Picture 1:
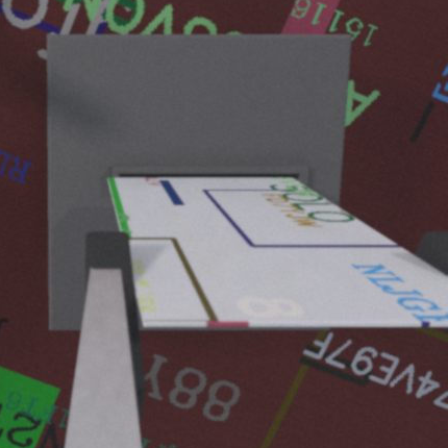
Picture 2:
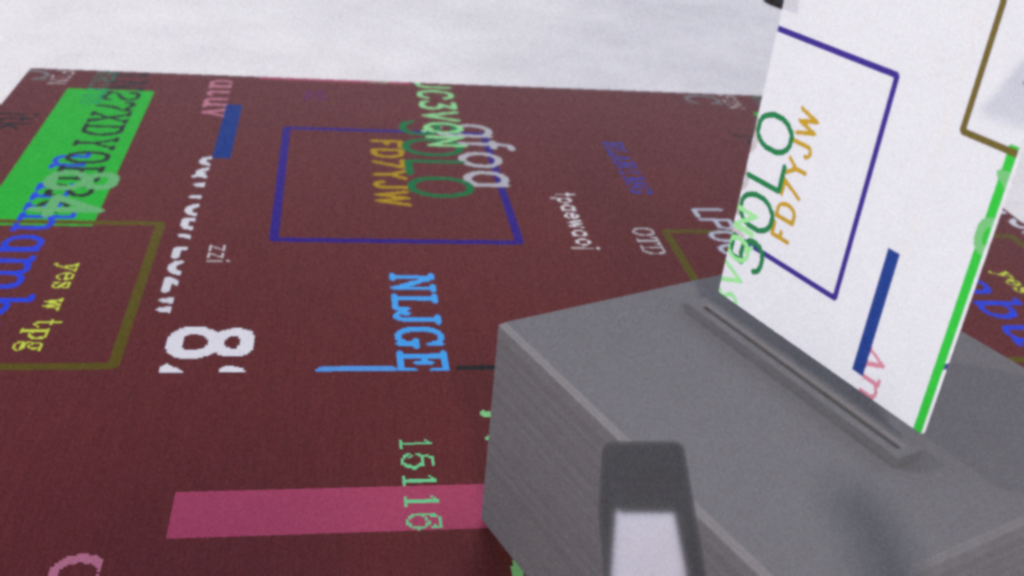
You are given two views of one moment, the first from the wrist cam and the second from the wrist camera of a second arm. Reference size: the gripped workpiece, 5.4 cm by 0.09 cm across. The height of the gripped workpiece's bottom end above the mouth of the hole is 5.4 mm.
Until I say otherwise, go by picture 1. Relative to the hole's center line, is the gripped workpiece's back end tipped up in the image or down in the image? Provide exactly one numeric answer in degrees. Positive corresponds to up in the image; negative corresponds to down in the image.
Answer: -2
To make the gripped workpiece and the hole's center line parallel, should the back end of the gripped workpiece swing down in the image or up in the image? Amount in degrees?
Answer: Up, 2°
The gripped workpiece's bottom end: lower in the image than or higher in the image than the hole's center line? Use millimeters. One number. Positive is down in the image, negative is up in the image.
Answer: -0.6
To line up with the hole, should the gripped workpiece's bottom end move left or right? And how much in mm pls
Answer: Right, 4.1 mm
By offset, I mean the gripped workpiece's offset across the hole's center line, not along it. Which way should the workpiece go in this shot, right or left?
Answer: It should go right.
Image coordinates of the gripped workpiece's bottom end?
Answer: [200, 179]
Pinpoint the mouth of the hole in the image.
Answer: [209, 177]
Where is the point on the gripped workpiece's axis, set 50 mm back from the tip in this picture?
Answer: [253, 238]
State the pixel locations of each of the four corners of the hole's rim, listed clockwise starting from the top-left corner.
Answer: [122, 175], [296, 174], [296, 179], [122, 179]
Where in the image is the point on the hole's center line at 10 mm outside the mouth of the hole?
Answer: [218, 184]
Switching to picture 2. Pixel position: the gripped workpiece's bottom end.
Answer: [811, 356]
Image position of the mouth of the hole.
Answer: [792, 368]
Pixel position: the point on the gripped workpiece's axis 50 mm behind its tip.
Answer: [881, 104]
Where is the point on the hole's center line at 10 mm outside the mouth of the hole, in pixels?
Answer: [803, 324]
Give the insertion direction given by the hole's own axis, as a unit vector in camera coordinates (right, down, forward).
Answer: [-0.09, 0.88, 0.47]
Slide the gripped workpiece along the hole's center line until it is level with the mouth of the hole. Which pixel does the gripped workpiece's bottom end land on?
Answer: [805, 379]
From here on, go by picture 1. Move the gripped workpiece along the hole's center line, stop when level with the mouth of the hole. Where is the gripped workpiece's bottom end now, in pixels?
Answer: [196, 175]
